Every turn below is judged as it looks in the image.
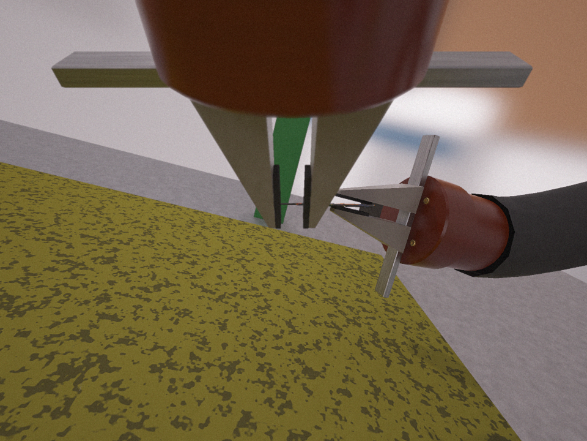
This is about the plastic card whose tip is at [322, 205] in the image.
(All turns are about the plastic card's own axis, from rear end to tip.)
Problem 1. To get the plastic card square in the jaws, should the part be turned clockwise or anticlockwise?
Clockwise
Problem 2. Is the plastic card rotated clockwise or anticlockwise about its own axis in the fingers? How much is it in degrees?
Anticlockwise, 14 degrees
